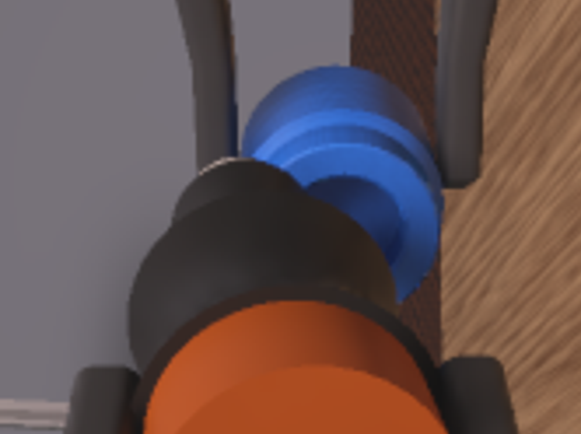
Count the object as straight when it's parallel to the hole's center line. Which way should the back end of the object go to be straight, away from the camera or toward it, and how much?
Away from the camera, 3 degrees.
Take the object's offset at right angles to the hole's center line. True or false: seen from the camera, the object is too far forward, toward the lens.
True
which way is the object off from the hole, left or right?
left
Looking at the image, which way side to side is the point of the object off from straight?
Left
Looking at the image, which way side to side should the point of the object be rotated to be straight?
Right
